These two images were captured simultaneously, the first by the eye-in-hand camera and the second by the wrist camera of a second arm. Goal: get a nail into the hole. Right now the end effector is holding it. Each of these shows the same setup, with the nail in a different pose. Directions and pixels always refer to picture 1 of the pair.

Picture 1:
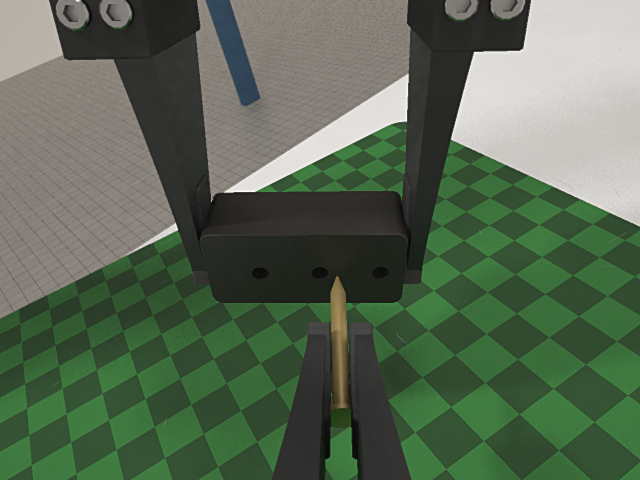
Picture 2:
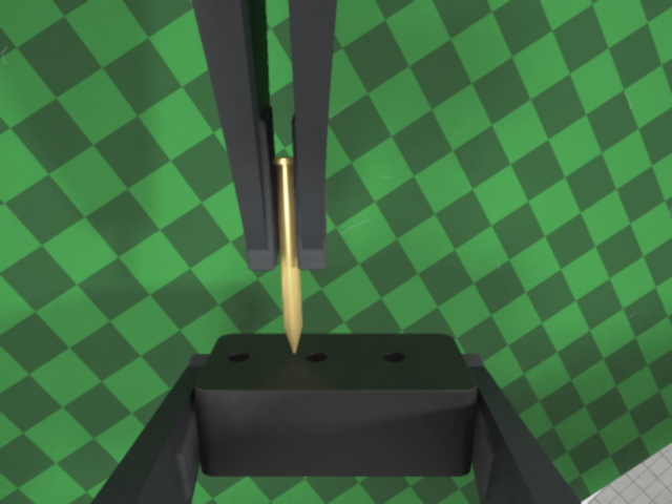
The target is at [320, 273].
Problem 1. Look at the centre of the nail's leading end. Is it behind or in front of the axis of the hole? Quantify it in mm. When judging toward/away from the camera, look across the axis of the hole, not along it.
Behind, 1 mm

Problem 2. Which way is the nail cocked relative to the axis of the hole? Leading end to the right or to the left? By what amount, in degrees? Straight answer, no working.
Left, 2 degrees

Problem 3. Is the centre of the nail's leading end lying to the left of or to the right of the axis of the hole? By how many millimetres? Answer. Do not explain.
Right, 5 mm
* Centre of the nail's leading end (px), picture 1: [337, 276]
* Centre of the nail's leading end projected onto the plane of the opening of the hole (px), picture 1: [337, 275]

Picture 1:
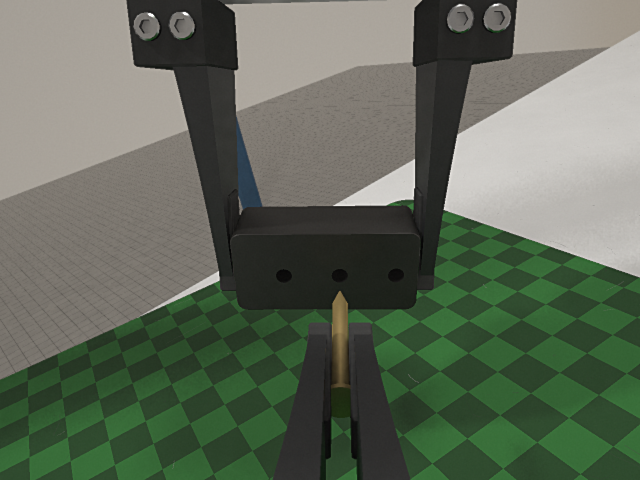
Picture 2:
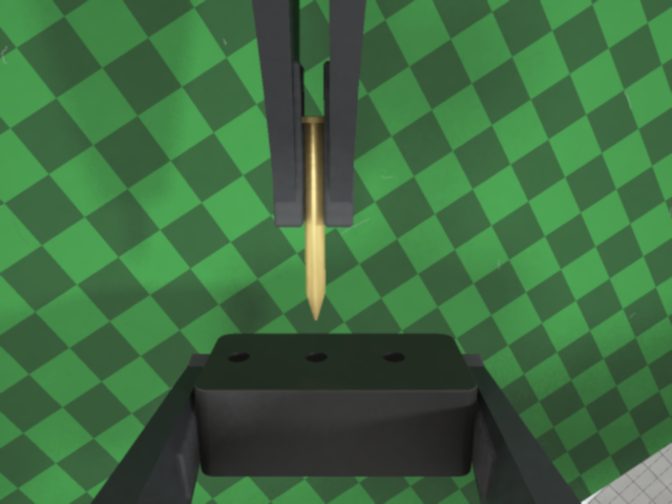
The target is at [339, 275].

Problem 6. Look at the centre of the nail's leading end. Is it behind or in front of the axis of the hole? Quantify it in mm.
0 mm

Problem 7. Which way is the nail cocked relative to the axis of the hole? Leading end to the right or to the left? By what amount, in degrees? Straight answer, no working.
0 degrees

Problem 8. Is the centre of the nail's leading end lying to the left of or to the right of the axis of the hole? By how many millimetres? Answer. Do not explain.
0 mm
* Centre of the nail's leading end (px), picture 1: [339, 292]
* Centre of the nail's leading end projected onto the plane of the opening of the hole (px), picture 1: [339, 275]

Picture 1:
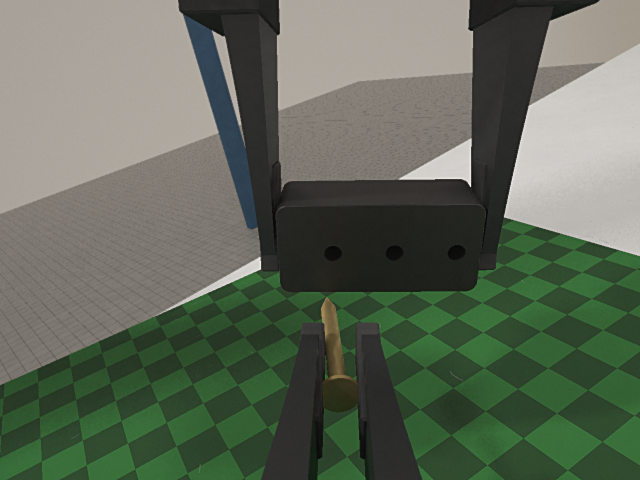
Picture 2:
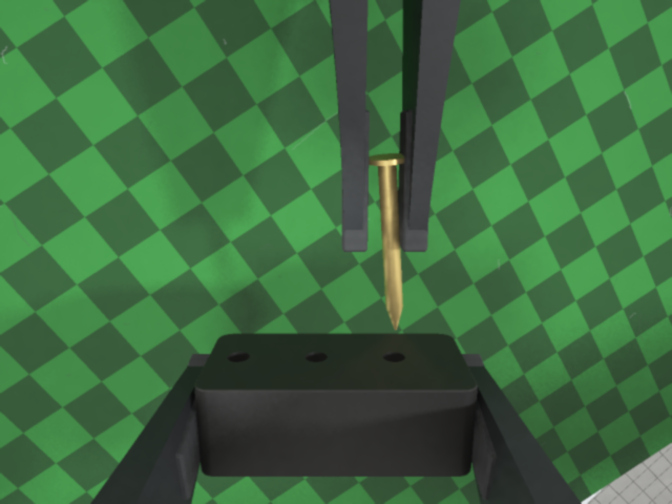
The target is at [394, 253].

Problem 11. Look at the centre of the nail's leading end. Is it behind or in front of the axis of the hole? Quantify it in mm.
Behind, 12 mm

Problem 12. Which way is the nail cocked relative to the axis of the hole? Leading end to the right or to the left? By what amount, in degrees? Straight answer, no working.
Left, 5 degrees

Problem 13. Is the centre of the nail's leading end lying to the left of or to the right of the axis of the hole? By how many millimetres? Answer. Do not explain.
Left, 19 mm
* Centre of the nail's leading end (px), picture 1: [327, 298]
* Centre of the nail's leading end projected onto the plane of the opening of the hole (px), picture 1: [327, 297]

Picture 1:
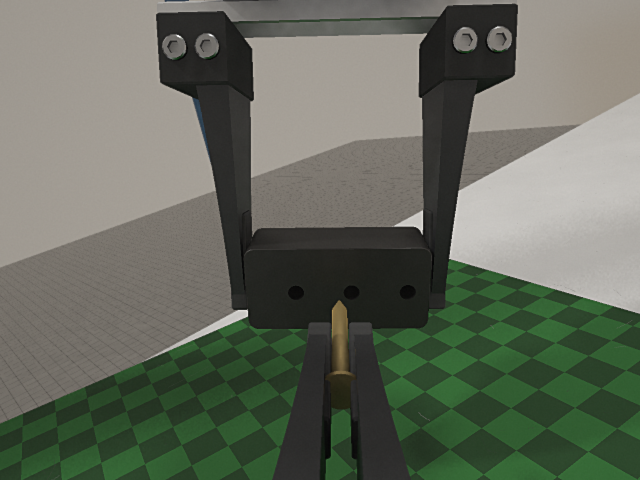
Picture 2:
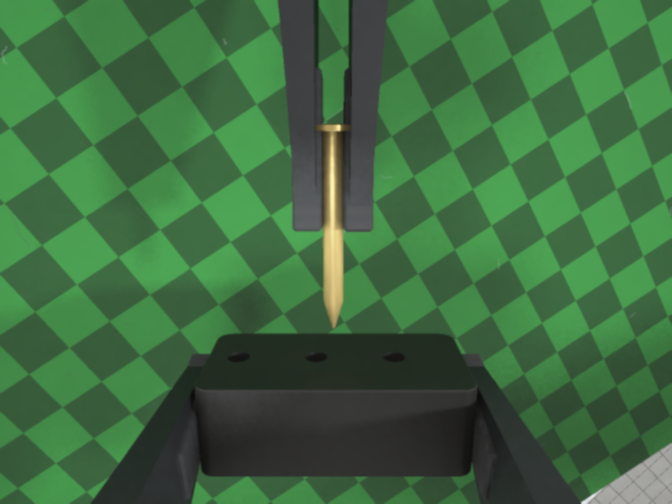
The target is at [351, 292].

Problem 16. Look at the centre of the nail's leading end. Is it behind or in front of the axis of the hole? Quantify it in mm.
In front, 1 mm

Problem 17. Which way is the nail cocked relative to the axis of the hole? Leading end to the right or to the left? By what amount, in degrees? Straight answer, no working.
0 degrees

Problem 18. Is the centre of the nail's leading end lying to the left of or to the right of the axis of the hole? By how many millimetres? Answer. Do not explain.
Left, 4 mm
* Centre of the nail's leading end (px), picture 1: [339, 301]
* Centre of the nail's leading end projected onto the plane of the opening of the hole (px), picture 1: [339, 290]

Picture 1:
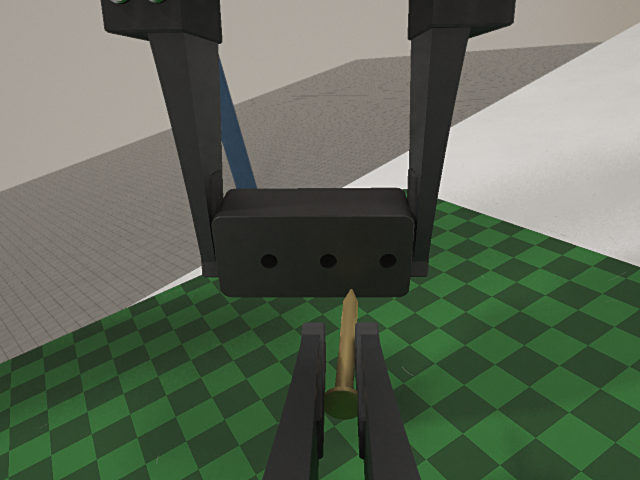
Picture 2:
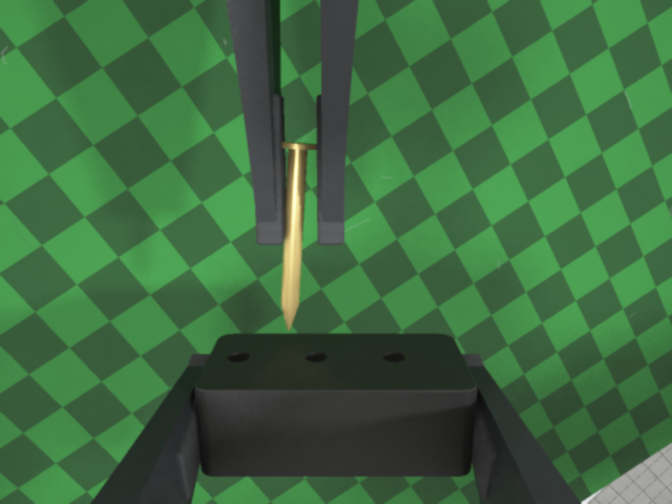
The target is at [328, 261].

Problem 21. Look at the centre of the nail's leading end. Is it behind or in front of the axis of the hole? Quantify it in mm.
Behind, 7 mm

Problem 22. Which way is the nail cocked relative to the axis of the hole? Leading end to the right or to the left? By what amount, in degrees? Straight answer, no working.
Right, 4 degrees

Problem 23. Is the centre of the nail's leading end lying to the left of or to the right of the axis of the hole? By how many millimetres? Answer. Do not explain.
Right, 6 mm
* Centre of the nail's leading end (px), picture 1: [351, 289]
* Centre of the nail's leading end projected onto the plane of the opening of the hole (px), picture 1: [351, 283]

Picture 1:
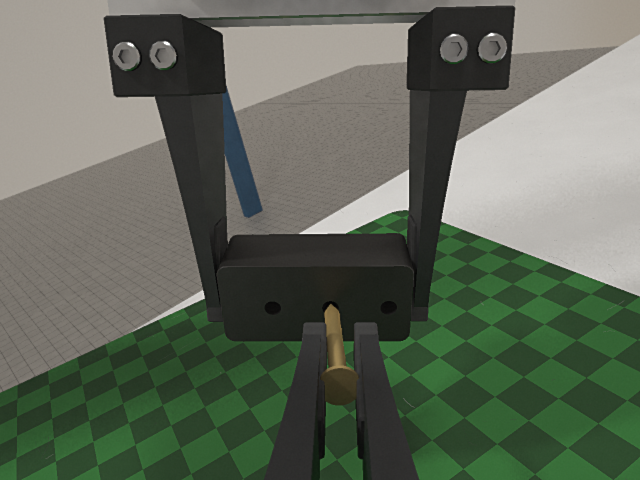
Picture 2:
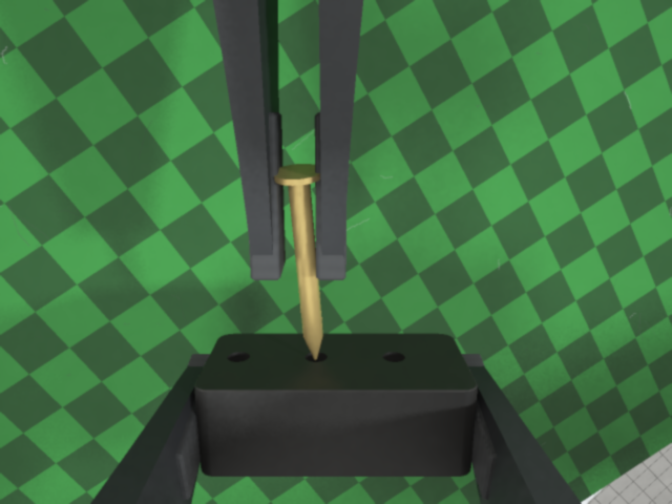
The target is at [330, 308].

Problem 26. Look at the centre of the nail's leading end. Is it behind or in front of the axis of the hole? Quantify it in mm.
In front, 1 mm

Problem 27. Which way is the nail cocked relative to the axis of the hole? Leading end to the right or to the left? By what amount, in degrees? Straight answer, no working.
Left, 3 degrees

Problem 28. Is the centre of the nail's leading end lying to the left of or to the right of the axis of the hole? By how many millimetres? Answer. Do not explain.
0 mm
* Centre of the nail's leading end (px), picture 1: [330, 305]
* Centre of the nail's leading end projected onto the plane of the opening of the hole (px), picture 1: [330, 304]
